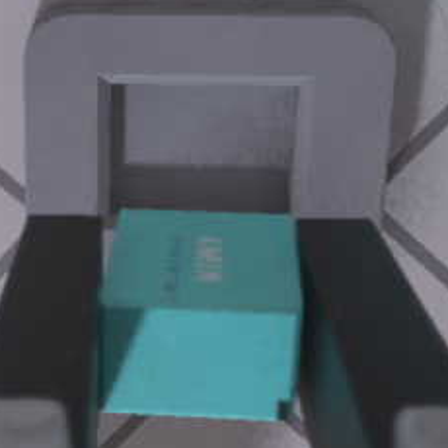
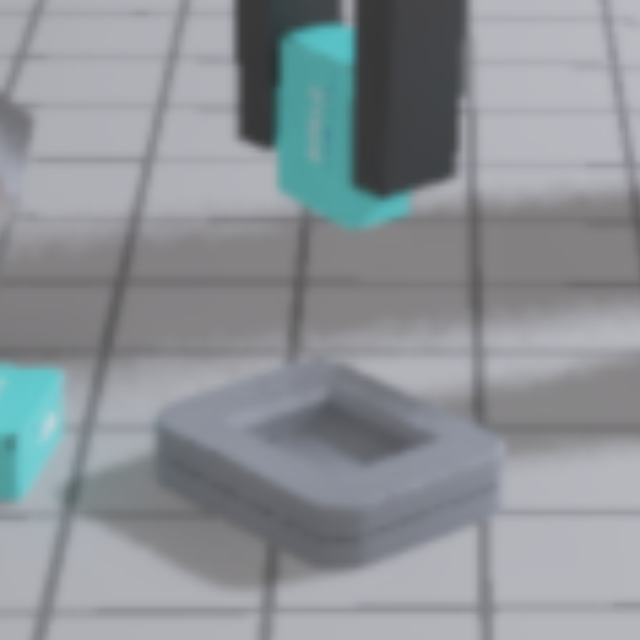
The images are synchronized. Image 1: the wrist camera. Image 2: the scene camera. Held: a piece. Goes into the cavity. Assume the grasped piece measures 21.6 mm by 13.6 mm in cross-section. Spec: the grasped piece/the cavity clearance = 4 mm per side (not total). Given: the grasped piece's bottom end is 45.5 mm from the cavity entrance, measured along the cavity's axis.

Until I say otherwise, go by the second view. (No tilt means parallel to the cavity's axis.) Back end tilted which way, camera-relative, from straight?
Toward the camera.
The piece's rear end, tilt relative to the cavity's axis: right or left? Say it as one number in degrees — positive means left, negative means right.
-3
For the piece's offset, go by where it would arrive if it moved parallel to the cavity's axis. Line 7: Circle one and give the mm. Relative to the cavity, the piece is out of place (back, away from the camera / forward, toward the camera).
Forward, toward the camera, 1 mm
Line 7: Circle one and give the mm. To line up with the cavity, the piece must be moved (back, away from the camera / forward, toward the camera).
Back, away from the camera, 1 mm
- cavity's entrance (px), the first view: (202, 154)
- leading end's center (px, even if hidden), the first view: (204, 260)
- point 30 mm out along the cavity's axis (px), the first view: (212, 217)
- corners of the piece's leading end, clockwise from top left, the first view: (126, 211), (287, 217), (280, 308), (124, 301)
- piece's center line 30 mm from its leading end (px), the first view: (197, 359)
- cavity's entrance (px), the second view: (331, 429)
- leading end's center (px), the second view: (342, 204)
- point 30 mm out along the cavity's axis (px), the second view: (332, 280)
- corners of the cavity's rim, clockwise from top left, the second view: (236, 420), (326, 389), (427, 438), (337, 471)
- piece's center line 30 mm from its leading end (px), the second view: (351, 52)
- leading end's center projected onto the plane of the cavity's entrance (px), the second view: (340, 431)
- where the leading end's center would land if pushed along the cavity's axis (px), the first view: (190, 157)
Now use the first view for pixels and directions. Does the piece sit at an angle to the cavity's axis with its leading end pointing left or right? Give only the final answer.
right
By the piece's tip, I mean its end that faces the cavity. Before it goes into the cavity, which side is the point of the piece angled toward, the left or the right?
It's angled toward the right.
